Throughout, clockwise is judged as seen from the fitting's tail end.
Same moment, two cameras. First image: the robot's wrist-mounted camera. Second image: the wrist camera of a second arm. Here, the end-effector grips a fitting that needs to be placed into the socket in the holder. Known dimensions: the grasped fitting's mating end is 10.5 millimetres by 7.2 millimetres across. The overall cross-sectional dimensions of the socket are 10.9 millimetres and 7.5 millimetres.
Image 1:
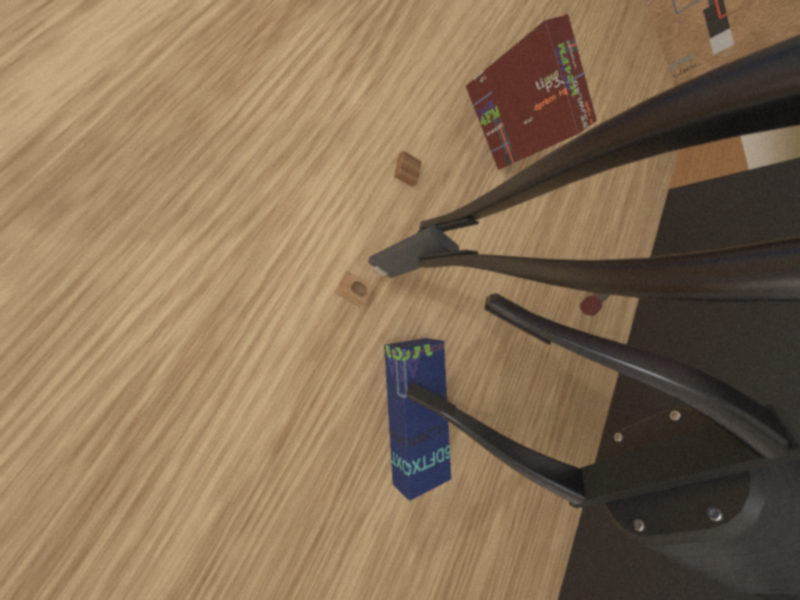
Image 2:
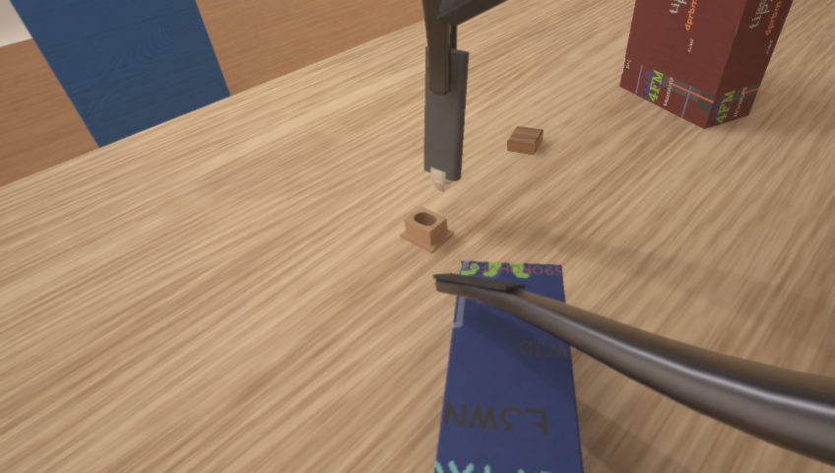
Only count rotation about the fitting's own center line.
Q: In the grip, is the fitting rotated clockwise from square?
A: yes
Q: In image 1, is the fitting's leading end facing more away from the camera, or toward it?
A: away
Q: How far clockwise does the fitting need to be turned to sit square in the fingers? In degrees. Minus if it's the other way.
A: -28
